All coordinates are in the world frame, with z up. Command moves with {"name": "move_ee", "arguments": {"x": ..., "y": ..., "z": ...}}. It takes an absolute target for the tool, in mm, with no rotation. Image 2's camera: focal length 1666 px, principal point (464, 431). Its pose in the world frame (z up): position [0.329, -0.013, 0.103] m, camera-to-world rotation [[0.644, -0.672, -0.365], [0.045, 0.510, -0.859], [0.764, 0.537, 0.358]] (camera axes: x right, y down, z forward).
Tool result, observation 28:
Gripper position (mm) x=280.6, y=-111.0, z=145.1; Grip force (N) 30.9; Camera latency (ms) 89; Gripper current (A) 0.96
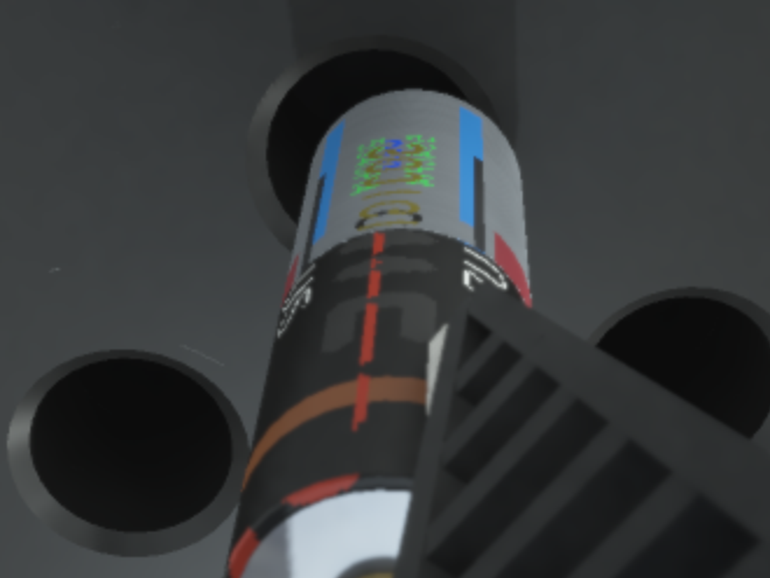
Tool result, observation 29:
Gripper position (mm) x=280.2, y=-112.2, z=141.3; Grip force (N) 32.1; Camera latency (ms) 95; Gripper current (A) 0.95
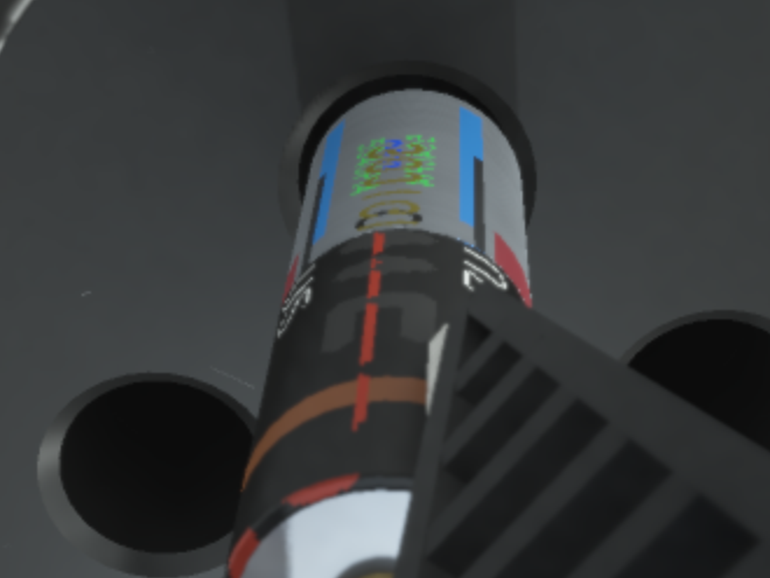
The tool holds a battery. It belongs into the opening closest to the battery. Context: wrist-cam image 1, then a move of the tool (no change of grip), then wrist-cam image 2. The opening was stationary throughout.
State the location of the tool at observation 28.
x=280.6, y=-111.0, z=145.1

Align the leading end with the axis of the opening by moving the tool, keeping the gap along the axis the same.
{"name": "move_ee", "arguments": {"x": 279.2, "y": -112.2, "z": 141.3}}
